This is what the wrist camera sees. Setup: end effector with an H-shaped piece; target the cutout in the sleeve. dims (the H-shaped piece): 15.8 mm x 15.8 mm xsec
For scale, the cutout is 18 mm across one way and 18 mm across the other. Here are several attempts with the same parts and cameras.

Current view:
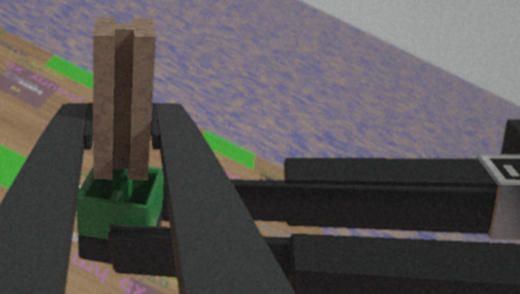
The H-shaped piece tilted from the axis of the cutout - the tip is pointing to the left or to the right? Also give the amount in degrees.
left, 1°
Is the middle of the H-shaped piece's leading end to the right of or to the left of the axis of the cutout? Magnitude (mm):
left, 0.2 mm
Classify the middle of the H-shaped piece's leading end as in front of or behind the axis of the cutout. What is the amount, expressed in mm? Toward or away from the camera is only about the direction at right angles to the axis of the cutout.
behind, 1.7 mm
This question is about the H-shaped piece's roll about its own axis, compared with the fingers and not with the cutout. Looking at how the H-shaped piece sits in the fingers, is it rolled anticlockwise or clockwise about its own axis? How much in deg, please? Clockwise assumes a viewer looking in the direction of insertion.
0°

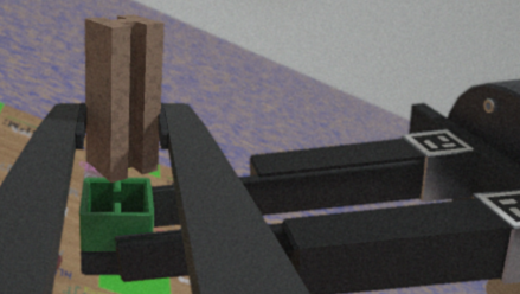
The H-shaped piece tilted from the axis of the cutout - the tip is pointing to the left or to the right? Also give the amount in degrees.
0°
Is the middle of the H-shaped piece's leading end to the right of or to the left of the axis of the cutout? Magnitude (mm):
right, 1.4 mm
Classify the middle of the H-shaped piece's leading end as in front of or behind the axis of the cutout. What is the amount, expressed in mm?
in front, 5.0 mm
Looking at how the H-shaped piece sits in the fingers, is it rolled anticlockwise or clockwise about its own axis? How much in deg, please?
anticlockwise, 29°

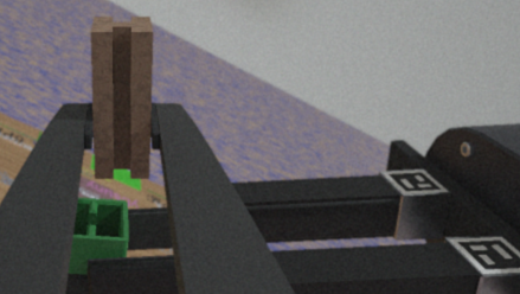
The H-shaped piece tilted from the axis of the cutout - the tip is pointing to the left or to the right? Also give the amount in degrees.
right, 4°
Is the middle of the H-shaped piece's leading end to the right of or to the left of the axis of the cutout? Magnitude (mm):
right, 7.9 mm
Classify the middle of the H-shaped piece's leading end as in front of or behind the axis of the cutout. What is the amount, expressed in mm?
behind, 0.3 mm
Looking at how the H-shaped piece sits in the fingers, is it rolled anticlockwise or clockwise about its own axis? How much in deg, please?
0°

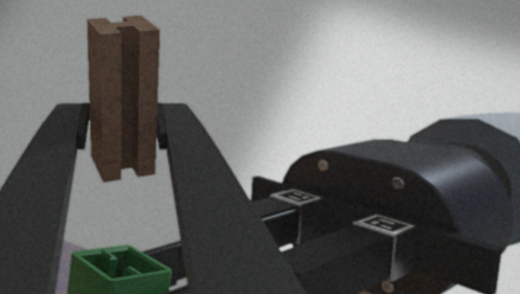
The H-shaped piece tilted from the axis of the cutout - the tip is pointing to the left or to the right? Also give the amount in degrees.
right, 6°
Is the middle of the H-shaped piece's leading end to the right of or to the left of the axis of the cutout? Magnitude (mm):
left, 3.2 mm
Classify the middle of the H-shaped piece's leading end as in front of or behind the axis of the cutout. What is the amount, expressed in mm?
behind, 3.7 mm
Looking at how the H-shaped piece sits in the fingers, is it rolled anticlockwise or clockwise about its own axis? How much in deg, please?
anticlockwise, 16°

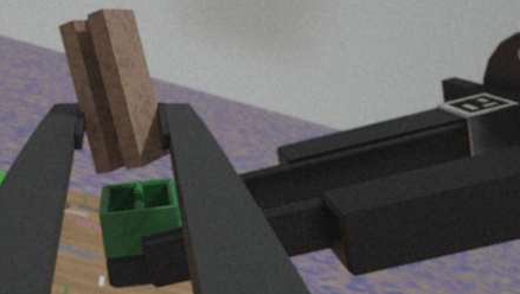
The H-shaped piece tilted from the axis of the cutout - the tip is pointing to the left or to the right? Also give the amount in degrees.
right, 7°
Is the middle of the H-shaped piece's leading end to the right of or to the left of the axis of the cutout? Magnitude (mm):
left, 0.1 mm
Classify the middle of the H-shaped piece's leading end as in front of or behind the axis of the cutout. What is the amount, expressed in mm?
in front, 2.0 mm
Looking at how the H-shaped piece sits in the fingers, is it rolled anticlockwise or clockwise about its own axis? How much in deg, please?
clockwise, 33°
